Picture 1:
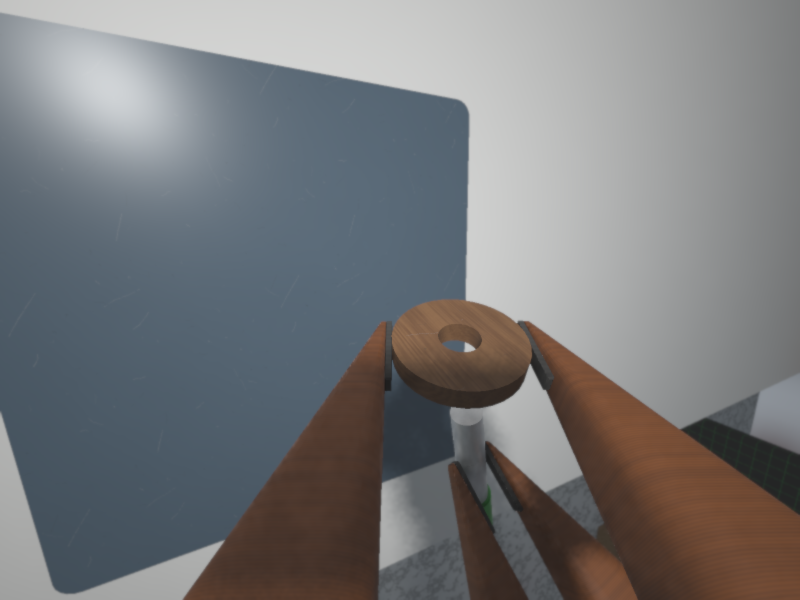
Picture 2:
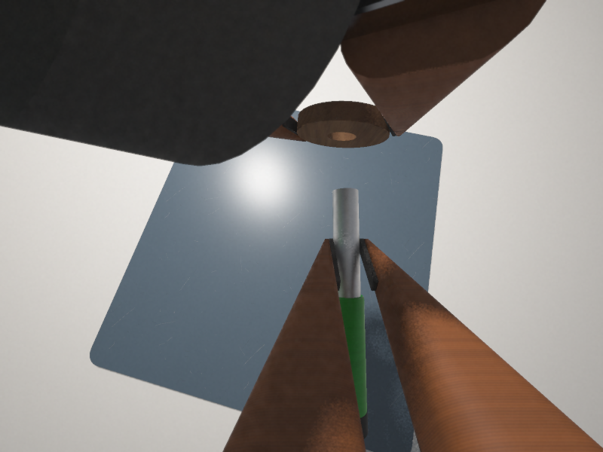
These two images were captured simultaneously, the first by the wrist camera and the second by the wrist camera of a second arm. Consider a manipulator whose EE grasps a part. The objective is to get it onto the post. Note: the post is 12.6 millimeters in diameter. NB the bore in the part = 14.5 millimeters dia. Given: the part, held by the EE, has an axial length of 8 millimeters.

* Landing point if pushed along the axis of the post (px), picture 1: [463, 412]
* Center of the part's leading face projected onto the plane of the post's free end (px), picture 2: [342, 191]

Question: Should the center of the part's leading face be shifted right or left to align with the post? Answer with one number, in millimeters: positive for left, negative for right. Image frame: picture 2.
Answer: -1.2
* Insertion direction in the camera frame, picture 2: [0.00, 1.00, -0.10]
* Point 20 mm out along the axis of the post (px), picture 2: [344, 152]
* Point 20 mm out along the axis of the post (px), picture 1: [462, 372]

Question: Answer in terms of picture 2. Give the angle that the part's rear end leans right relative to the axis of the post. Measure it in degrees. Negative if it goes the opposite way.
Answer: +6.7

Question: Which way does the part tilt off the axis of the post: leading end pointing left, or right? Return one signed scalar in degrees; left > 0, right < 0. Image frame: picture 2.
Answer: +6.7
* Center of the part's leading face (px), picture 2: [341, 136]
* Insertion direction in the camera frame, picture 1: [0.16, 0.88, 0.44]
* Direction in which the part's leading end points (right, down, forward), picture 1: [-0.01, 0.83, 0.56]
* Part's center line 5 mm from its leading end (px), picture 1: [458, 343]
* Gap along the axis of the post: 28.3 mm

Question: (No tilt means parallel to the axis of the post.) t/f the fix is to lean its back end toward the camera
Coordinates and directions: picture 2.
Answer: false
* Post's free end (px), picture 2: [345, 191]
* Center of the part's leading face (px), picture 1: [457, 354]
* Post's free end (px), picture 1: [466, 412]

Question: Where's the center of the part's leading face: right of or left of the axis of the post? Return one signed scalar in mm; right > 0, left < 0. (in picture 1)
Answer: -1.3
